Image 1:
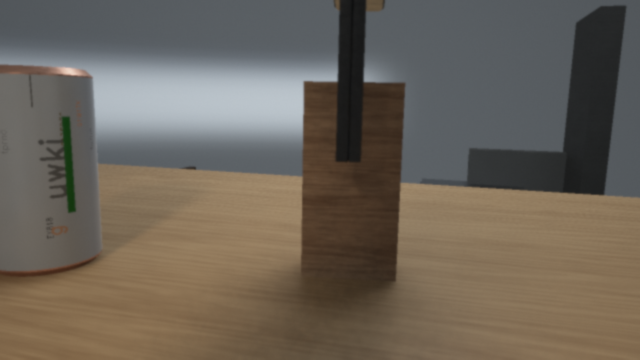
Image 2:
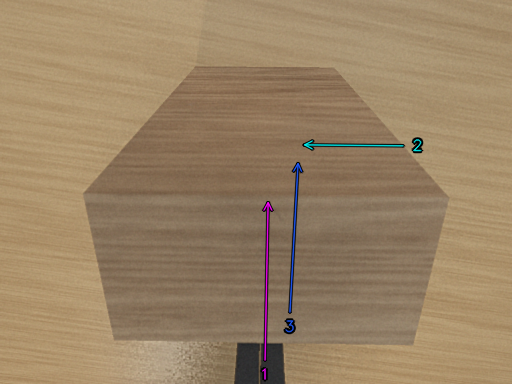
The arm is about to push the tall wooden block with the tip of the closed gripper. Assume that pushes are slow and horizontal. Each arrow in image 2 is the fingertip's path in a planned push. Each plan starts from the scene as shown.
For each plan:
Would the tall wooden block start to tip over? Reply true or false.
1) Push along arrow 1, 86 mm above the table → true
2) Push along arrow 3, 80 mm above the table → true
